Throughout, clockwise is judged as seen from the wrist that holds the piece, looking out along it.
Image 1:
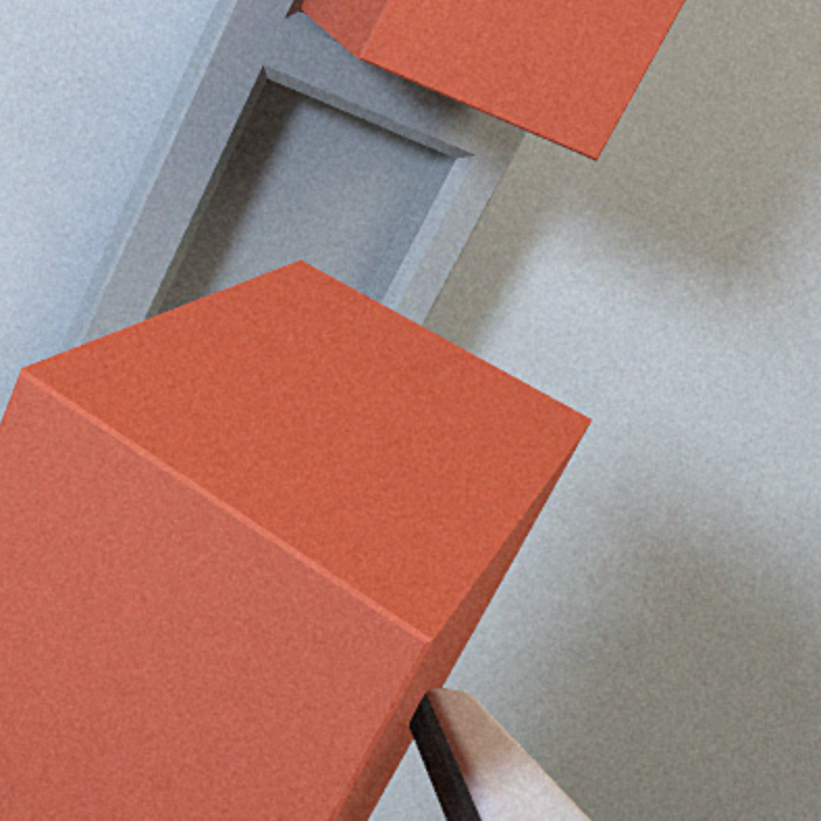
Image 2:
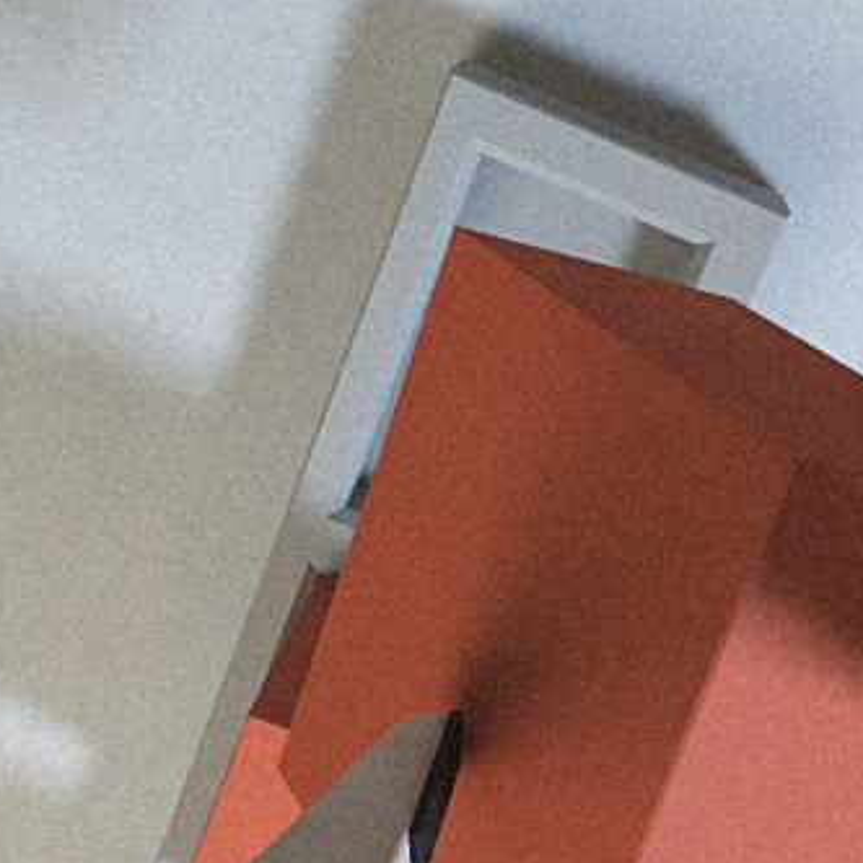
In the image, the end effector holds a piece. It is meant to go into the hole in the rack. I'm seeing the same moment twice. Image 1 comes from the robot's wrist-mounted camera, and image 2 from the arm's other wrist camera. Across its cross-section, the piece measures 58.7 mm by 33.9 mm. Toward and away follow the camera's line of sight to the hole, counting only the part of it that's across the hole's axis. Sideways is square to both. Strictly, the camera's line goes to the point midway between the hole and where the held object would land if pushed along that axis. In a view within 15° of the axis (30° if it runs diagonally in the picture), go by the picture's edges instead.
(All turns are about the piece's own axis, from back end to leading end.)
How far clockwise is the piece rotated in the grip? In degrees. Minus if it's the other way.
24
